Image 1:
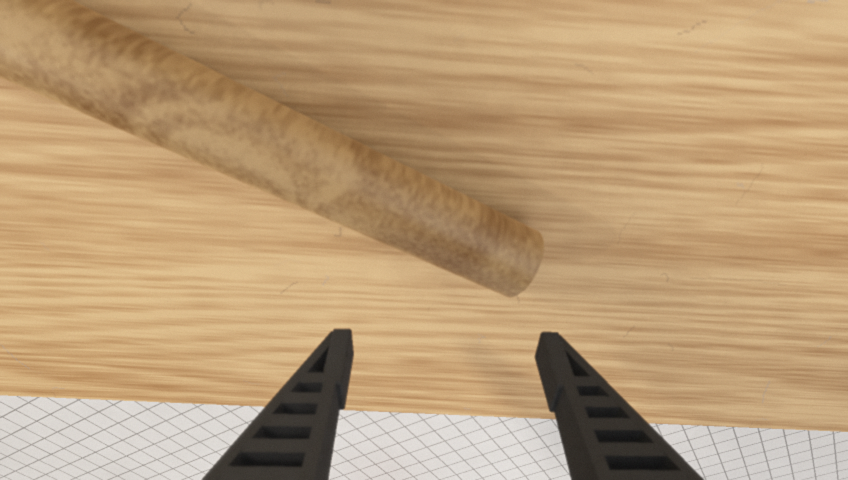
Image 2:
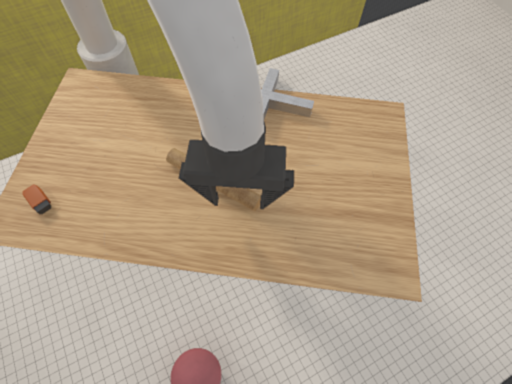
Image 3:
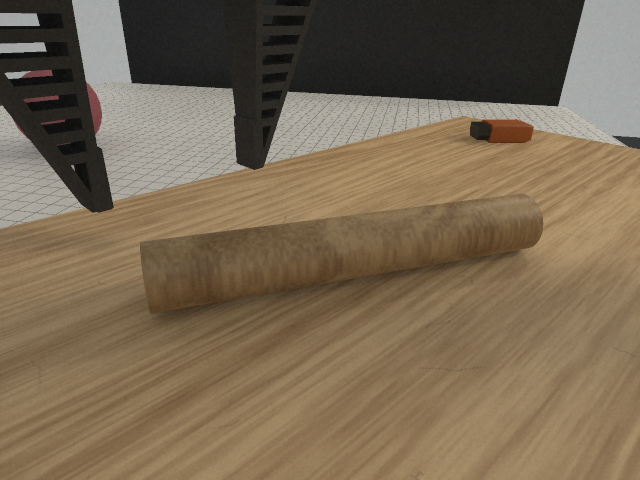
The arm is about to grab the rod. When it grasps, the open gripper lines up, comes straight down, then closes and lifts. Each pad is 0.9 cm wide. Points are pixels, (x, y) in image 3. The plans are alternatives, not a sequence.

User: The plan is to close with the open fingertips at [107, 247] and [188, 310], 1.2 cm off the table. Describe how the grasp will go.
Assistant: A finger catches its edge, and pushes it aside.

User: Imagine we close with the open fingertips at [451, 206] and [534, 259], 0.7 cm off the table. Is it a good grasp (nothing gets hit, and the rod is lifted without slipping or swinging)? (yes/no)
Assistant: yes

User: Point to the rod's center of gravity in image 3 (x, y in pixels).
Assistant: [359, 245]

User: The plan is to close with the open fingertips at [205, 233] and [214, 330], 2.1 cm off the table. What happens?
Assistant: It slips out as the fingers close.

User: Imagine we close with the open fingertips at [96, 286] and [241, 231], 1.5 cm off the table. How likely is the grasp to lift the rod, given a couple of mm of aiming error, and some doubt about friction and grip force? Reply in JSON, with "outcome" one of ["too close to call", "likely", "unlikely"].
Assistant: {"outcome": "unlikely"}

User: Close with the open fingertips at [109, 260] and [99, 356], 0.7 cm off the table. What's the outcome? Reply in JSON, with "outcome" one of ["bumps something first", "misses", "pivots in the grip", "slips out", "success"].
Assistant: {"outcome": "misses"}

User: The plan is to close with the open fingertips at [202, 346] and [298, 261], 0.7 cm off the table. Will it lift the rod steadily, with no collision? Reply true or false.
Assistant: false

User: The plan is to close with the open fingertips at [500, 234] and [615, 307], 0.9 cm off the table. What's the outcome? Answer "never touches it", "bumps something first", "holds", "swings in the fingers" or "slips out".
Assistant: bumps something first
